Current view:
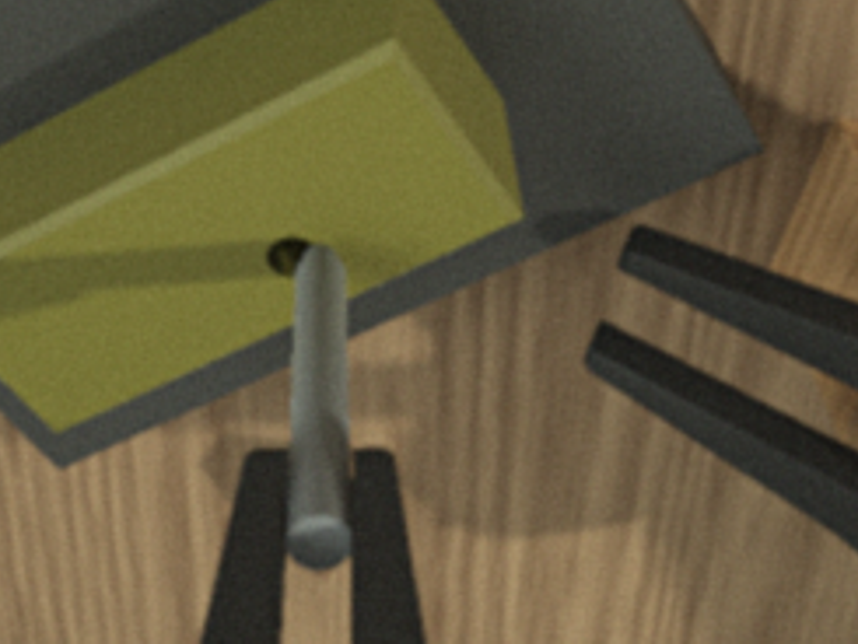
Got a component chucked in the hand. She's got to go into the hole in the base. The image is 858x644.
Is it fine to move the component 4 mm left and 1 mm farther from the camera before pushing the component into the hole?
No. Tilt the component's rear end 10 deg farther from the camera, pivoting on its leading end. Then make that move, and push it straight in.

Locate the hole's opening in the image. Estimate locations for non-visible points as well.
(293, 257)

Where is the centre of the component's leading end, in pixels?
(320, 256)

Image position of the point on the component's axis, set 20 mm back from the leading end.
(320, 363)

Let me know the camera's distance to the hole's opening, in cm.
16.3 cm

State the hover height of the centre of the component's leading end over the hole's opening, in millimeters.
1

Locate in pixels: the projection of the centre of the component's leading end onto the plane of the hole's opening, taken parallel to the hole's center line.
(321, 254)

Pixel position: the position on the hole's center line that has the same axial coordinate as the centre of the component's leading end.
(293, 260)
